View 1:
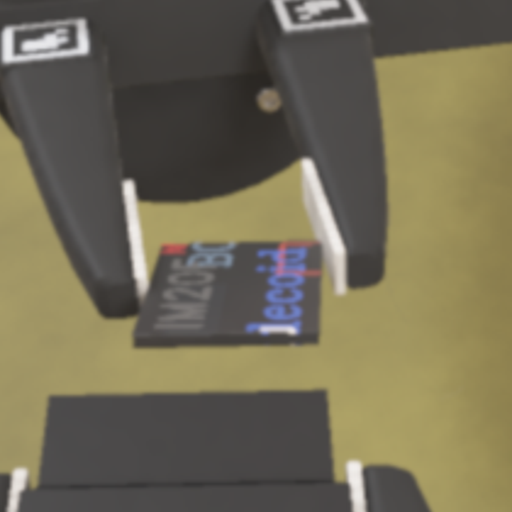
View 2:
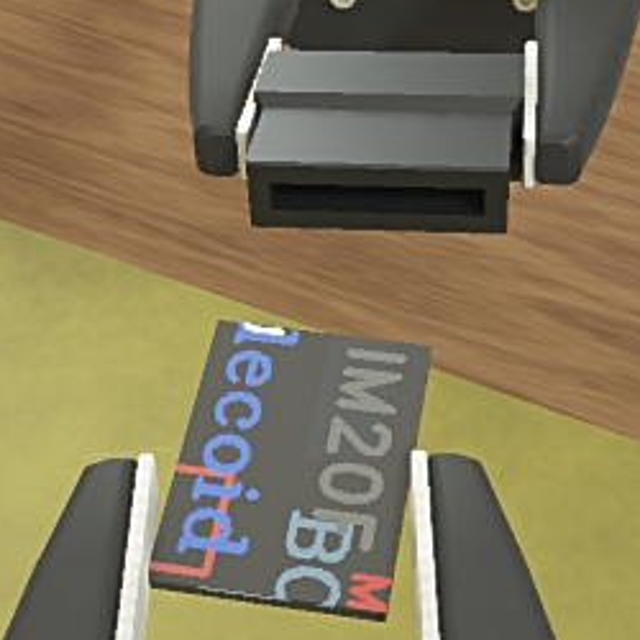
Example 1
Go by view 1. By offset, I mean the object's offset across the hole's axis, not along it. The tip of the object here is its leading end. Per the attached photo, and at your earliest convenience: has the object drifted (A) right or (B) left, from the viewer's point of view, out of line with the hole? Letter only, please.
A
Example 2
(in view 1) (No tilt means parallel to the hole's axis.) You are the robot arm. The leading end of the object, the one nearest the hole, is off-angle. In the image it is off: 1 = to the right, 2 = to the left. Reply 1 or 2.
2
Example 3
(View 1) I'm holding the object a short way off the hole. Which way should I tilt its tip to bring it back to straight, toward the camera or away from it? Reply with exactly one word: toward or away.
away
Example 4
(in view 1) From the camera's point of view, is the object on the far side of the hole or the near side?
The far side
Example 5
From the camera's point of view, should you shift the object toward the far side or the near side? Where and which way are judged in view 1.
The near side
